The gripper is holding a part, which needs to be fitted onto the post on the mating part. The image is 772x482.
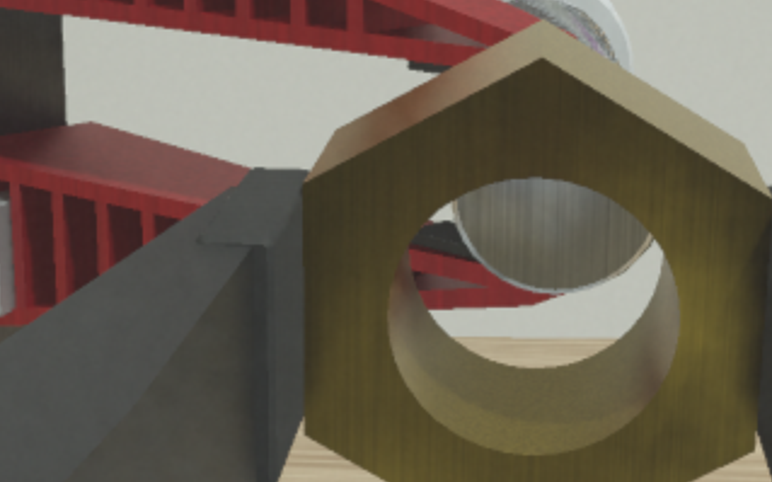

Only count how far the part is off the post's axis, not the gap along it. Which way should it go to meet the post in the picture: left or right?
Right

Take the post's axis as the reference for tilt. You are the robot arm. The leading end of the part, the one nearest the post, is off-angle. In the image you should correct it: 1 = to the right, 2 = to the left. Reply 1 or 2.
2

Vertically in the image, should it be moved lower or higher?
Higher

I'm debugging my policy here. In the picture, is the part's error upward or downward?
Downward

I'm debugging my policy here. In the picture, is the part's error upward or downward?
Downward
